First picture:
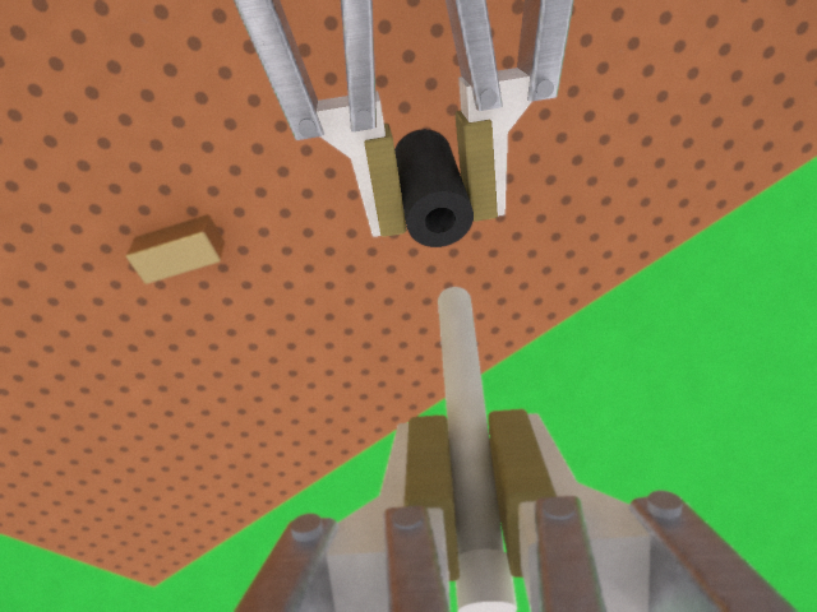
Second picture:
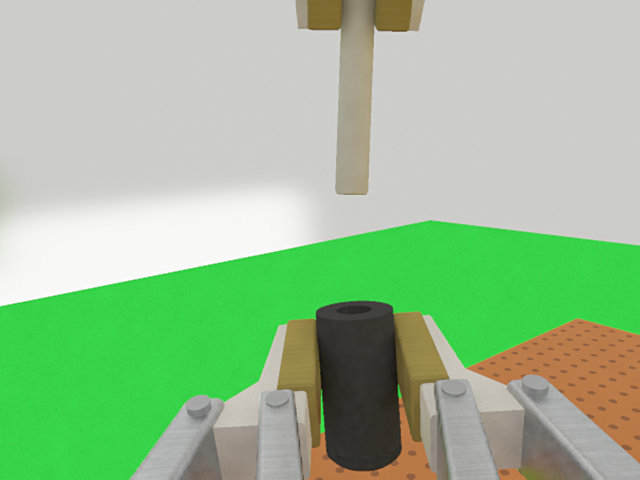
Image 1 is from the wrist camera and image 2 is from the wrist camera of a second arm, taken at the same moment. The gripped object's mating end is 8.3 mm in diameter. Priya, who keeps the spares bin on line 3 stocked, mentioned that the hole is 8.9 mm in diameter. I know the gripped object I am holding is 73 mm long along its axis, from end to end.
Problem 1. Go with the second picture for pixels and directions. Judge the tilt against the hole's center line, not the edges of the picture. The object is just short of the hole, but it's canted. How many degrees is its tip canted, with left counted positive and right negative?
+6°
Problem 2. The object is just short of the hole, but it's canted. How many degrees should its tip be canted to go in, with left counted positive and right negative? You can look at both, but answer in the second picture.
-6°
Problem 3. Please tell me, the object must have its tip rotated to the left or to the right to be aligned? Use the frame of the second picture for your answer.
To the right.
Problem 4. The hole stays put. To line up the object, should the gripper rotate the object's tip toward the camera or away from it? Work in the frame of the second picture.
Rotate the tip 3° away from the camera.
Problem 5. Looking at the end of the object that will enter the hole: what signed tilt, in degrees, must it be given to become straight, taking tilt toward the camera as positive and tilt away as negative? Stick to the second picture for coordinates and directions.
-3°
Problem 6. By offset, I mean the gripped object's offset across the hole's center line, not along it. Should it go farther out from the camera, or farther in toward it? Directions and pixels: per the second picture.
Farther in toward the camera, 3.1 mm.
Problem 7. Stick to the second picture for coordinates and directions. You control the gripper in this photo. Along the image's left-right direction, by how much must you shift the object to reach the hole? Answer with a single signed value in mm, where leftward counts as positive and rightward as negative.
+1.3 mm
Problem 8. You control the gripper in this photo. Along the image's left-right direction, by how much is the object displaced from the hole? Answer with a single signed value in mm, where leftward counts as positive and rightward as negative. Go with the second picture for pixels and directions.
-1.3 mm
